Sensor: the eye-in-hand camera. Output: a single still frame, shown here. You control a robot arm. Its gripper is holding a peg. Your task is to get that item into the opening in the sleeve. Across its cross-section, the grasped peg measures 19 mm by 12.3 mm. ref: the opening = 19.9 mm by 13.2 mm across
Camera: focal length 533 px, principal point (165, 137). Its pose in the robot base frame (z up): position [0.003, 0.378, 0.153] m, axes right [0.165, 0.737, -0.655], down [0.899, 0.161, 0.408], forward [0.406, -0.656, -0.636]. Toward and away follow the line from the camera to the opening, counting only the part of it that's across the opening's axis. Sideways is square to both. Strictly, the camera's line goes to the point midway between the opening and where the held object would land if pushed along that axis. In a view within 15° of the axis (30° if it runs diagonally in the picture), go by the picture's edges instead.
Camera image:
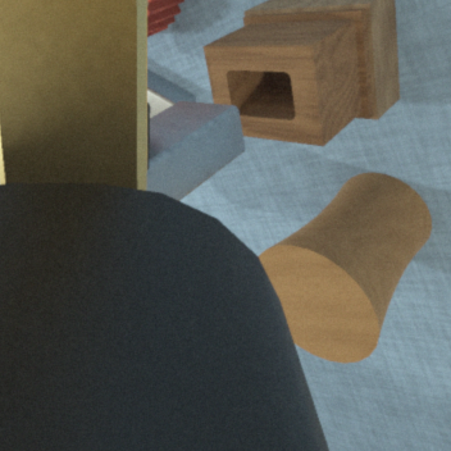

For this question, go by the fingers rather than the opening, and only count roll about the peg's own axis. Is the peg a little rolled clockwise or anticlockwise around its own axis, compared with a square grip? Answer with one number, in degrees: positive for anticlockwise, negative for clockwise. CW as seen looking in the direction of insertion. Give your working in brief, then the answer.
Across its leading end, its midline runs from (209, 105) to (216, 142)
Square in the fingers, that would run from (212, 106) to (214, 141)
So it's rolled about 10° anticlockwise
Answer: 10
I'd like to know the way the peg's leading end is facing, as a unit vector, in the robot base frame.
[0.00, 0.00, -1.00]
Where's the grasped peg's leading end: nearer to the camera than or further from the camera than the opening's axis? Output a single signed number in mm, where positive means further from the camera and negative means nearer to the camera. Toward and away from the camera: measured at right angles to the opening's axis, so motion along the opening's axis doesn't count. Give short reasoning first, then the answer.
Leading end at (213, 124), opening at (259, 94)
Gap along the axis ≈ 17.5 mm
Pushed straight in, it lands at (252, 98)
Its miss has a component of 8.2 px further from the camera
Scale that way ≈ 2.92 px/mm
Offset = 8.2 / 2.92 = 2.8 mm
Answer: 2.8
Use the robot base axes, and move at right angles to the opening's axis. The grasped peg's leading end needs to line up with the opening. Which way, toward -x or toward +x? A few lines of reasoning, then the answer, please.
Move toward the bottom of the picture ≈ 0.2 mm, along [0.83, 0.56, 0.00]
Move further from the camera ≈ -2.8 mm, along [0.56, -0.83, 0.00]
x: 0.2 × 0.83 + -2.8 × 0.56 = -1.4 mm
Answer: -x
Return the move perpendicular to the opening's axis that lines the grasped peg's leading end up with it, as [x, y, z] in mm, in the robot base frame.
[-1.4, 2.5, 0.0]
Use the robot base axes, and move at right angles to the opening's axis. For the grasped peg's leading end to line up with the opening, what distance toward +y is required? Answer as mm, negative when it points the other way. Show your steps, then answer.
Move toward the bottom of the picture ≈ 0.2 mm, along [0.83, 0.56, 0.00]
Move further from the camera ≈ -2.8 mm, along [0.56, -0.83, 0.00]
y: 0.2 × 0.56 + -2.8 × -0.83 = 2.4 mm
Answer: 2.4
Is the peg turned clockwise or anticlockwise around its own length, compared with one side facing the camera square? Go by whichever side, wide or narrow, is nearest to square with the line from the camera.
clockwise
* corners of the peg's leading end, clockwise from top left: (184, 103), (237, 108), (244, 146), (191, 138)
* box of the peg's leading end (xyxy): [184, 103, 244, 146]
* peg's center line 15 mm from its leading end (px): (174, 150)
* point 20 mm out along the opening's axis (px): (214, 124)
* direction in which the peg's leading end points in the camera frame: [0.66, -0.41, 0.63]
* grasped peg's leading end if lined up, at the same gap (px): (220, 120)
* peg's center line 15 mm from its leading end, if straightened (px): (174, 149)
